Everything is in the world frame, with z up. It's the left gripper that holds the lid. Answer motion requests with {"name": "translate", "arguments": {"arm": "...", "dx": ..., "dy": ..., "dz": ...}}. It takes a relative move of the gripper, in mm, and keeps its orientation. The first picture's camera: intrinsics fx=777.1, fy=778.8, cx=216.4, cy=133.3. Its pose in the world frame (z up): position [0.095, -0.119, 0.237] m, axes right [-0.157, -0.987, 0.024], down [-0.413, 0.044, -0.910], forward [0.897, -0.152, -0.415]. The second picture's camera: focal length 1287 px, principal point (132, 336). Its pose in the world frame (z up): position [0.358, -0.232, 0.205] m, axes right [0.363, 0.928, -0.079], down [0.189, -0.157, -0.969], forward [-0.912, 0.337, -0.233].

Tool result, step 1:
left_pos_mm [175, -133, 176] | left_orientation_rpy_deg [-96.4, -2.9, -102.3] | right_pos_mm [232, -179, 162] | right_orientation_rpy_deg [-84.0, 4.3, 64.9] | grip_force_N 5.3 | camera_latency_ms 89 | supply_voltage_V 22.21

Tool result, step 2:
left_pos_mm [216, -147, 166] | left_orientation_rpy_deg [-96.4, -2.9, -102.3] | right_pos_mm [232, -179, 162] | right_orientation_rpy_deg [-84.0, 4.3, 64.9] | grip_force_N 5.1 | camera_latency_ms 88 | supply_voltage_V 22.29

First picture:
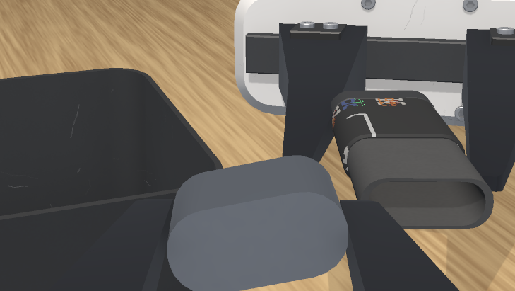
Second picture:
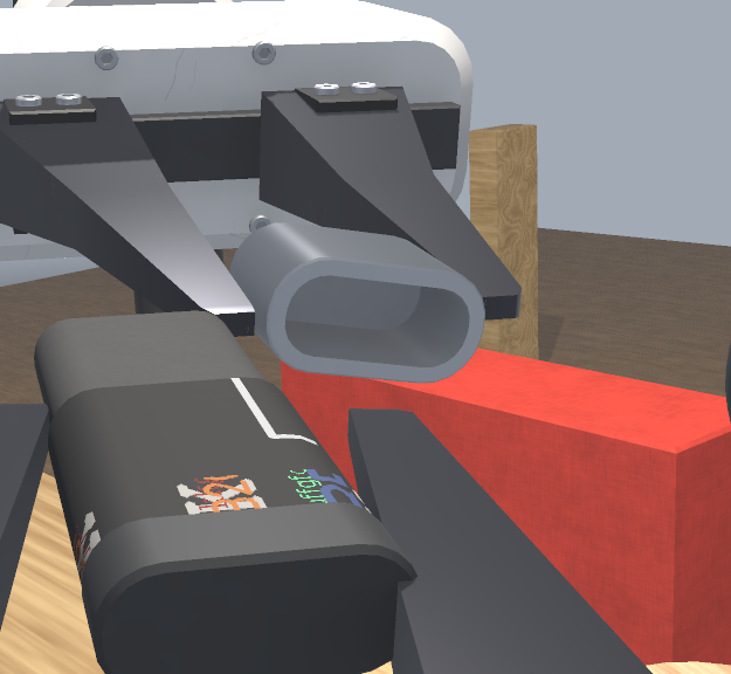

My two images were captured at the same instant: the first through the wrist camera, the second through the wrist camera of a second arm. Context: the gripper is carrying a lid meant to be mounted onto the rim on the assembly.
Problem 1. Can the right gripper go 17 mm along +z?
{"name": "translate", "arguments": {"arm": "right", "dx": 0, "dy": 0, "dz": 17}}

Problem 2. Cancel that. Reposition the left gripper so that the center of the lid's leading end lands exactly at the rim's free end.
{"name": "translate", "arguments": {"arm": "left", "dx": -5, "dy": -32, "dz": 0}}
